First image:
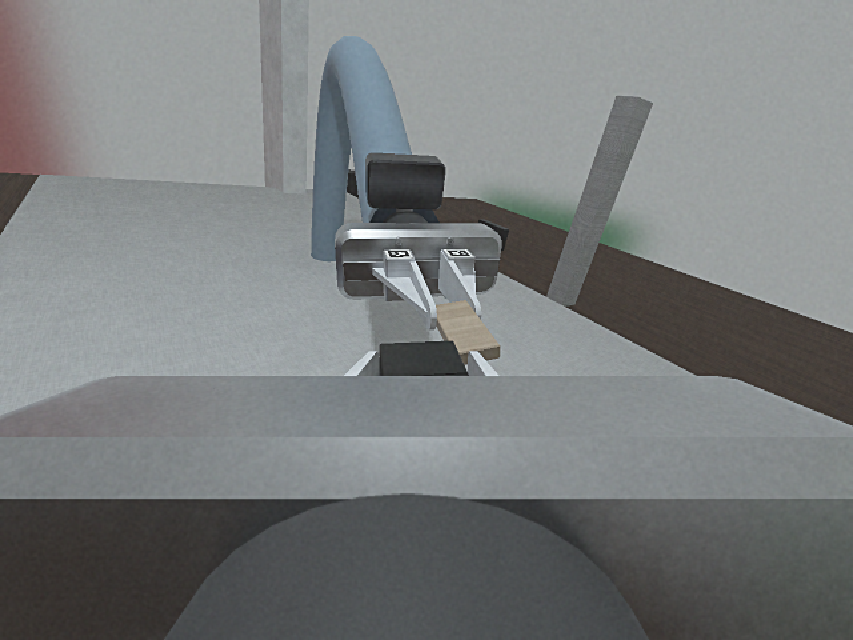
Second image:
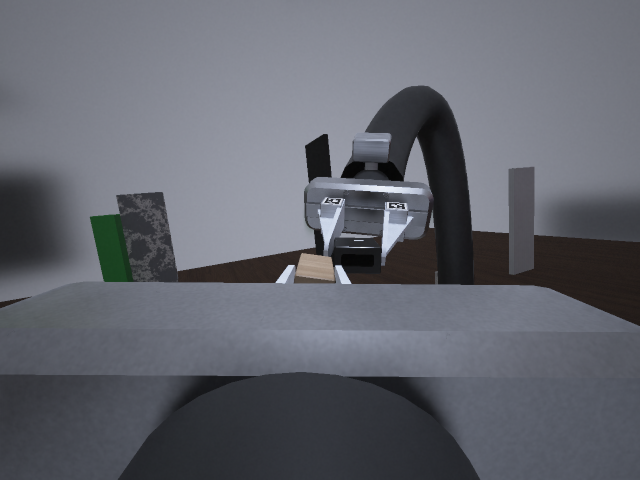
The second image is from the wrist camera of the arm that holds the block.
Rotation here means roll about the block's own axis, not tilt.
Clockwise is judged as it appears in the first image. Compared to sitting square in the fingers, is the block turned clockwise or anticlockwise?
anticlockwise

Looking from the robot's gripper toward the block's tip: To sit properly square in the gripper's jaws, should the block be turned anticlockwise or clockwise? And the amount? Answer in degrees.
anticlockwise, 7 degrees
